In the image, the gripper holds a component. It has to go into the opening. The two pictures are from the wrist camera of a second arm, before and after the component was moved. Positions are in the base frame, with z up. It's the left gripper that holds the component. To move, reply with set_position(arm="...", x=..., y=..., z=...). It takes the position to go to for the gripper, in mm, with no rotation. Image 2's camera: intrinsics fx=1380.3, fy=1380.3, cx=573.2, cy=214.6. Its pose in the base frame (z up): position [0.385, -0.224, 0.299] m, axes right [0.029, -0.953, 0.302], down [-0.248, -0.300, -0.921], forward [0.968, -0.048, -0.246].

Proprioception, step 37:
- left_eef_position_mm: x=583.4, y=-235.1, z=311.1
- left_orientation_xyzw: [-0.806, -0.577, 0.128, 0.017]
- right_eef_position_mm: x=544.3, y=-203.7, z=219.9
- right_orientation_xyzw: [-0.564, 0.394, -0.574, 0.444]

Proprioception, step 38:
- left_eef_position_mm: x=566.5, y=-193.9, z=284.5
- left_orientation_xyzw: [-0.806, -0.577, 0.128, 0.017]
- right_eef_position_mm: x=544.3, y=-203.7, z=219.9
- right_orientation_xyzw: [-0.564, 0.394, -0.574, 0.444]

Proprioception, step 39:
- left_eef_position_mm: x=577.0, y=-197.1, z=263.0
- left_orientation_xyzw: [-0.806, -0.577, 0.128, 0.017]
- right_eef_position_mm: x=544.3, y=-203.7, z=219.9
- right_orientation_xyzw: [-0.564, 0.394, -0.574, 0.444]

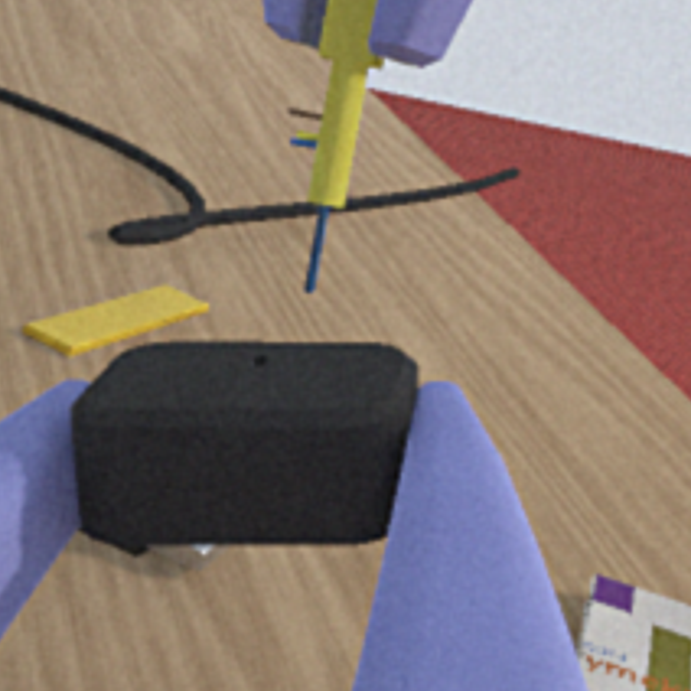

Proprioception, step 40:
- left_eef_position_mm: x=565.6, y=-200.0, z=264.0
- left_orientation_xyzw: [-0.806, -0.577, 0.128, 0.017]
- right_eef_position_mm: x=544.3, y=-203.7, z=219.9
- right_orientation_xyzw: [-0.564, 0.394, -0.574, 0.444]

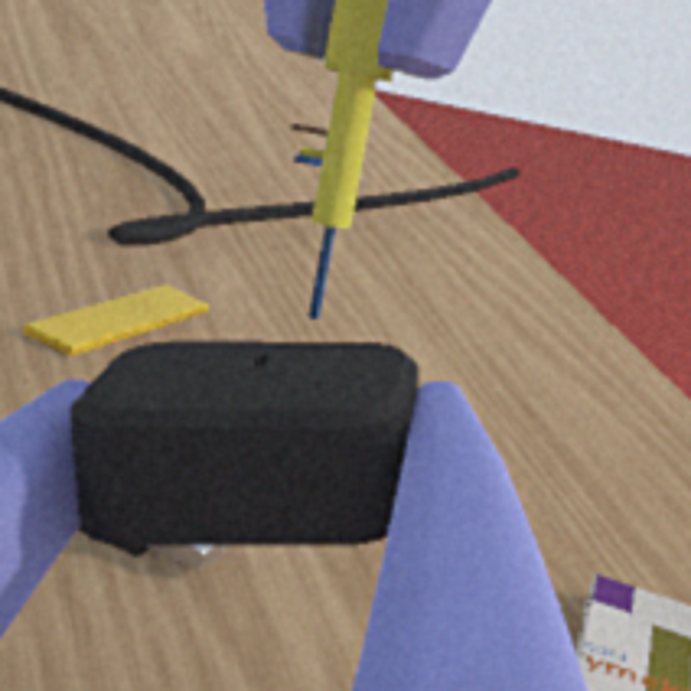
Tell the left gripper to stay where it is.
set_position(arm="left", x=565.6, y=-200.0, z=264.0)
